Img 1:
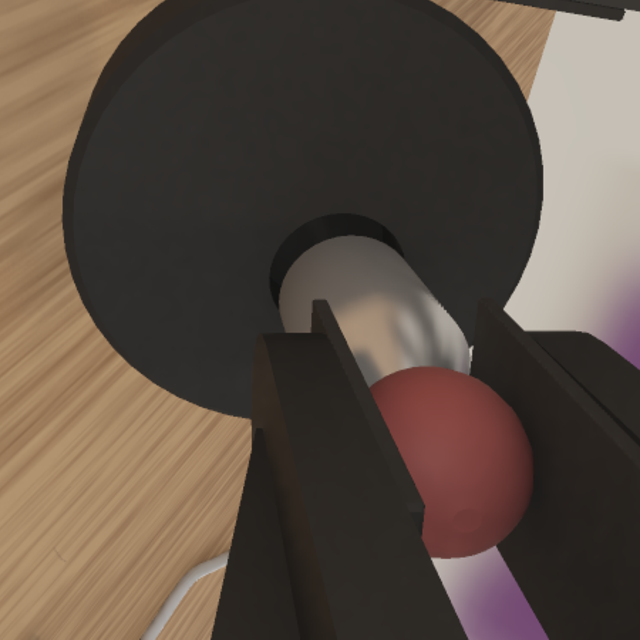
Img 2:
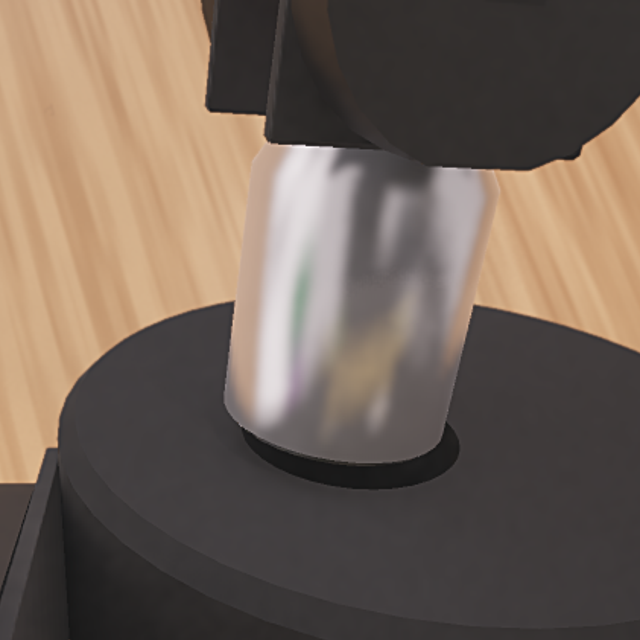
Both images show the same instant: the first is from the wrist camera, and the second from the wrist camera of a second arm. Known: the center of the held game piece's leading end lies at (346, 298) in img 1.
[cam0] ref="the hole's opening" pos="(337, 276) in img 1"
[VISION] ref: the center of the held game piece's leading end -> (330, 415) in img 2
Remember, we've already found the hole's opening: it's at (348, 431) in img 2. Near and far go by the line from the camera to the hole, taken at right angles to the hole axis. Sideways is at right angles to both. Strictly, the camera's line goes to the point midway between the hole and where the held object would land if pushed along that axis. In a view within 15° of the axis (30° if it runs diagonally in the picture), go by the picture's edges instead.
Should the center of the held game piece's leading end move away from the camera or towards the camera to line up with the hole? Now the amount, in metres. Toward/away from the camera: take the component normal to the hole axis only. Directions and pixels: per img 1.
0.0020 m towards
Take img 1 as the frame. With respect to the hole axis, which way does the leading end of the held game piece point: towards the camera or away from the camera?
Away
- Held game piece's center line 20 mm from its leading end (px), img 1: (395, 388)
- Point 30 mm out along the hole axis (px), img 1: (419, 446)
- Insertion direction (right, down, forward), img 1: [-0.02, -0.37, 0.93]
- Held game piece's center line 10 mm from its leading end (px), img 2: (353, 282)
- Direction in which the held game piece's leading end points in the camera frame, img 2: [-0.08, 0.92, 0.39]
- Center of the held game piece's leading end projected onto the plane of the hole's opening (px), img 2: (327, 438)
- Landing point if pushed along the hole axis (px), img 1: (342, 290)
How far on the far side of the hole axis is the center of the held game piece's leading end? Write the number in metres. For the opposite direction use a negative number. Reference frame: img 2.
-0.0014
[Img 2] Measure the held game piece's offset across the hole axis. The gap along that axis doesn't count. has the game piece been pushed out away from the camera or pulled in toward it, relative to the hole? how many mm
pulled in toward the camera, 1.4 mm
